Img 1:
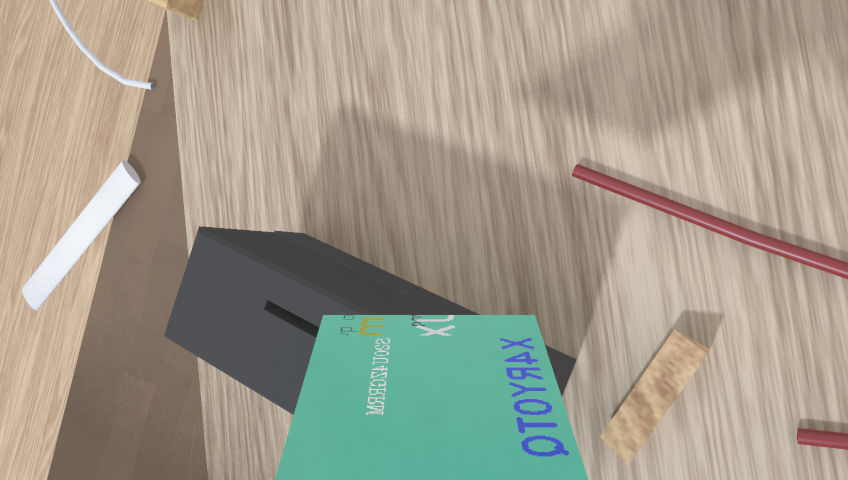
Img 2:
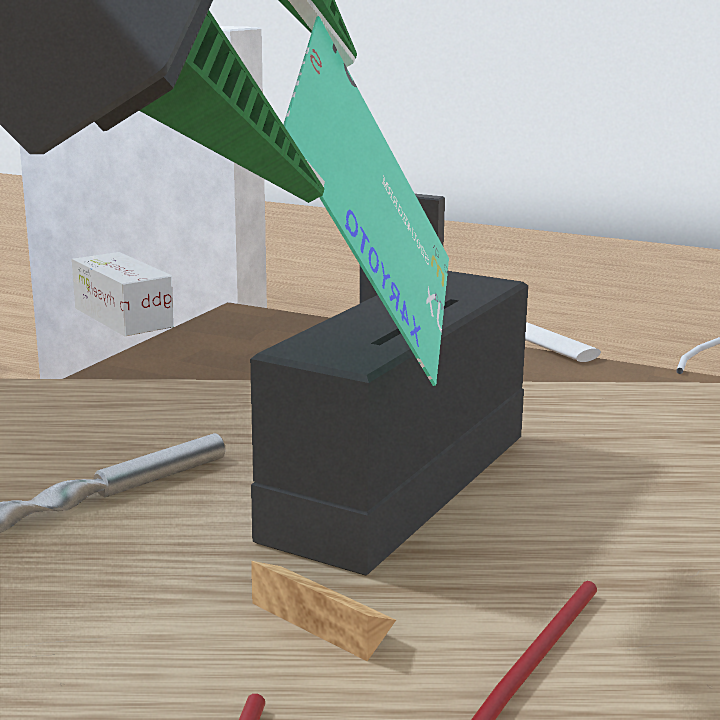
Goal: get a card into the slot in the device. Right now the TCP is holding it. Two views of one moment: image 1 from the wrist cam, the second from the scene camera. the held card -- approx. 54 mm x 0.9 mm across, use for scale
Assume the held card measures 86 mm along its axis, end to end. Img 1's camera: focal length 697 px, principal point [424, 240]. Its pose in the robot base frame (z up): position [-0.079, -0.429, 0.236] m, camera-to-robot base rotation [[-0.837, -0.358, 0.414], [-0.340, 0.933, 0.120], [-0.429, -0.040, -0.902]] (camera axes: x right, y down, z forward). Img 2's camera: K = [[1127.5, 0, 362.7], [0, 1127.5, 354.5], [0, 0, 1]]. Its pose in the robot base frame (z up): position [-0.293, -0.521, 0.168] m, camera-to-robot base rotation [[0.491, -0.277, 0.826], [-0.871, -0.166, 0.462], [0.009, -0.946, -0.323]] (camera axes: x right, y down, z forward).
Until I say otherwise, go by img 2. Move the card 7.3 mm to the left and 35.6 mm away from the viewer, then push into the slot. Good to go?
Not yet. Swing the card's rear end 25° to the right and 24° away from the viewer, pivoting on its tip. Turn it 17° clockwise, as seen from its rear end. Then make that move, and guide it straight in.
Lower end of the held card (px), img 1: [429, 315]
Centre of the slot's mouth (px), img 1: [337, 343]
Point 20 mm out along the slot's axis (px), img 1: [296, 350]
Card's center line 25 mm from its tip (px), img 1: [429, 367]
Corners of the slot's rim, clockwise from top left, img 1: [267, 299], [419, 380], [415, 391], [263, 309]
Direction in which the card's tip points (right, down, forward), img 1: [0.00, -0.36, 0.93]
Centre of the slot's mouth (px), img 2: [417, 320]
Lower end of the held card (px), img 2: [441, 318]
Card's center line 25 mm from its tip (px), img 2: [405, 254]
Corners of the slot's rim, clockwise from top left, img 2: [370, 343], [450, 299], [459, 300], [379, 345]
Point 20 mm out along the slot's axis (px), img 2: [419, 259]
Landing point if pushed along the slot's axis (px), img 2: [440, 357]
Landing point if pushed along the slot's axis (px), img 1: [447, 313]
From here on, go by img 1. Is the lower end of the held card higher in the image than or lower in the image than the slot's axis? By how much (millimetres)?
3.4 mm higher
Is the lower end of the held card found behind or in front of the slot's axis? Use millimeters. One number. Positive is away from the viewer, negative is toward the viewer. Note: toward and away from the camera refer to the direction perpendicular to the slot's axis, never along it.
-36.2
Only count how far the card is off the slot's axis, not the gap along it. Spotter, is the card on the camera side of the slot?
Yes
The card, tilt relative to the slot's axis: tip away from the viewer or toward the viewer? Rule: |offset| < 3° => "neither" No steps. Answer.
Away
